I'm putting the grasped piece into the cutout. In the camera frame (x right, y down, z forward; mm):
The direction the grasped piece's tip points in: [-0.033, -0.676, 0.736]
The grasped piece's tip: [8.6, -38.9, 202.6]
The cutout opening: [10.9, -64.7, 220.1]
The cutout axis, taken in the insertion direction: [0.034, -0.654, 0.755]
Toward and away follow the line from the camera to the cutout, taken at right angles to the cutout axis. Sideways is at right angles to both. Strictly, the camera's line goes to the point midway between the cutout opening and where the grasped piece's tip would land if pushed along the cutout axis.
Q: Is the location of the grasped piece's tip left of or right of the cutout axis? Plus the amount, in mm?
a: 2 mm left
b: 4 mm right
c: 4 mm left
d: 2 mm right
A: a
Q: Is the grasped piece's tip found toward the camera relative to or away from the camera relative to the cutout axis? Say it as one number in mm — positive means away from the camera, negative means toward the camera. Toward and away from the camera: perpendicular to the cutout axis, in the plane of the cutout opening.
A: 8
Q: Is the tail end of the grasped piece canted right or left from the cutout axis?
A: right
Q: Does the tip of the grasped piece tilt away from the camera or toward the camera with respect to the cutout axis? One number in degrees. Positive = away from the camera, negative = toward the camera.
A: -2
